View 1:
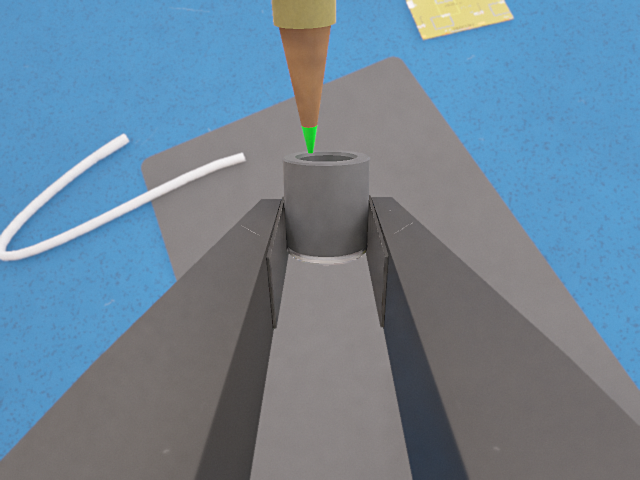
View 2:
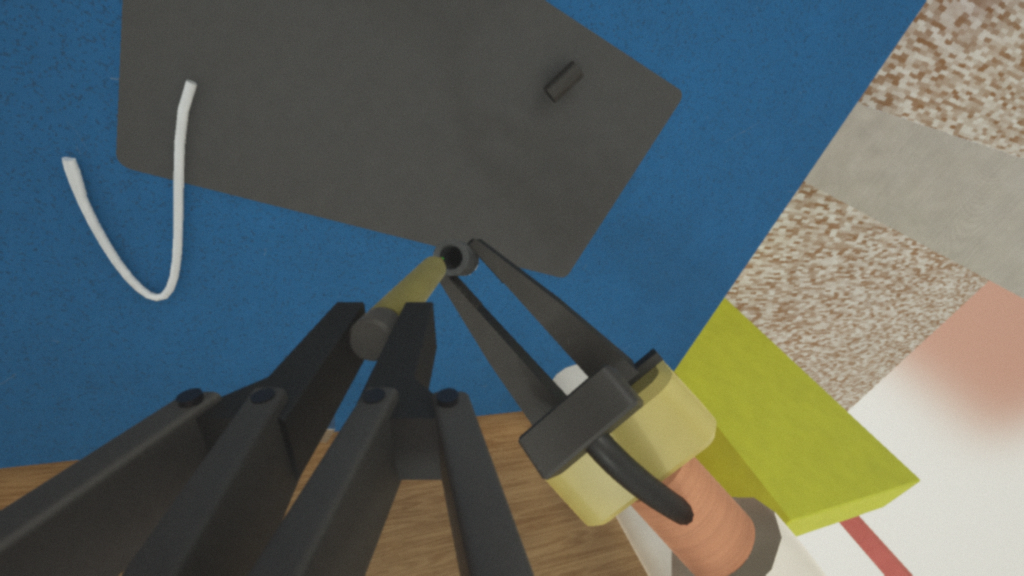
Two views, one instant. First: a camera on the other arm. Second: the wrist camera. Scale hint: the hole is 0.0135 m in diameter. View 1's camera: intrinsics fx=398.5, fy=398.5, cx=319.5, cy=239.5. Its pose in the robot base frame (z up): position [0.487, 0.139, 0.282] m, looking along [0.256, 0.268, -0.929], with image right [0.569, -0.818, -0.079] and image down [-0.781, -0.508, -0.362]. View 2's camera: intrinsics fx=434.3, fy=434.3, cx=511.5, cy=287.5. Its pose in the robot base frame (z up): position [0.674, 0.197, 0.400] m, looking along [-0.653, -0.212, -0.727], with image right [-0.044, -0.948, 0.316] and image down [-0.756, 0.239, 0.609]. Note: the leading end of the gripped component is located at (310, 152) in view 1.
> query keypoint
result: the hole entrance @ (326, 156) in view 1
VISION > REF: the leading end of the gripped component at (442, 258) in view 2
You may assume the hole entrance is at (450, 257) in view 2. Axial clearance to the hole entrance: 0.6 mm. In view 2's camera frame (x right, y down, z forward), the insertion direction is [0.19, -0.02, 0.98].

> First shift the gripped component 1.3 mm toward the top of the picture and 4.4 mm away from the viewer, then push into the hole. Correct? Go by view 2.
Not yet. That move goes the wrong way. Tilt the gripped component's back end 11° toward the top of the picture and 12° away from the viewer, pivoting on its leading end. Move the gripped component 1.3 mm toward the top of the picture and 4.4 mm toward the viewer. Then guide it straight in.
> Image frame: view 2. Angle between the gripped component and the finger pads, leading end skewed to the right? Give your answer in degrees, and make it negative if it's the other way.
0
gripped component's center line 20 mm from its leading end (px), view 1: (306, 66)
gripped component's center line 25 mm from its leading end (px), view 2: (434, 267)
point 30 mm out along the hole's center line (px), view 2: (430, 254)
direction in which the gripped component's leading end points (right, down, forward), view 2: [0.00, -0.24, 0.97]
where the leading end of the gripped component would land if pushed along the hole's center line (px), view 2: (442, 258)
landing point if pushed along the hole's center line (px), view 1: (310, 154)
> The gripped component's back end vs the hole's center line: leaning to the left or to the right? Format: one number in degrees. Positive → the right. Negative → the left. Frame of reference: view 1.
-1
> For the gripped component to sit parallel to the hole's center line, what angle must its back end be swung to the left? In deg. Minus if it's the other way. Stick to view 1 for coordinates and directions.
-1
